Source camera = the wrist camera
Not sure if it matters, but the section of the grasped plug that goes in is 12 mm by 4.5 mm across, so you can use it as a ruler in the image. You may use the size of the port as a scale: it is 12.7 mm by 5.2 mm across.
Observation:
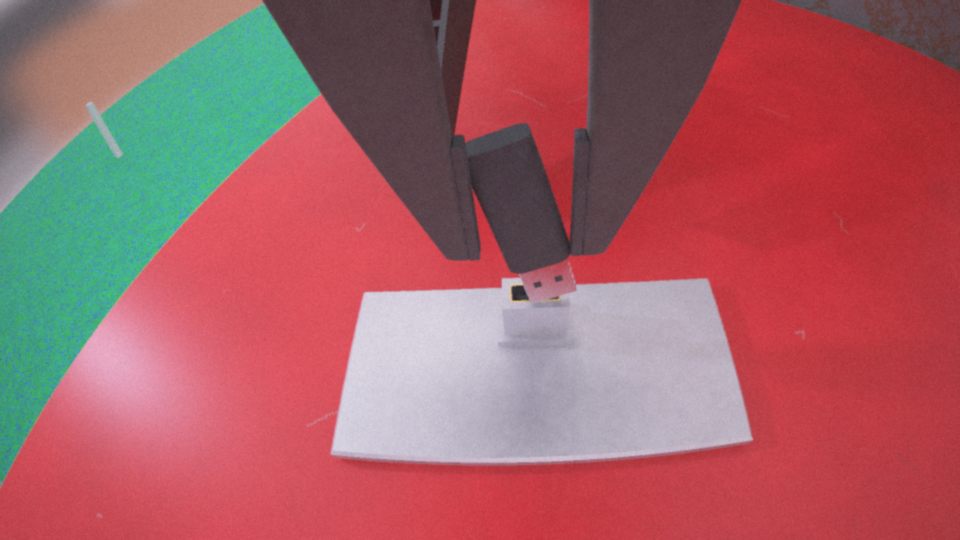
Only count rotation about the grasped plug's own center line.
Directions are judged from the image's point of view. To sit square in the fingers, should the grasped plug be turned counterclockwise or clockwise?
Clockwise

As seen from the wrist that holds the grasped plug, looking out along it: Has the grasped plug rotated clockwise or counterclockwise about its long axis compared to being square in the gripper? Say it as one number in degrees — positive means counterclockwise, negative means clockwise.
2
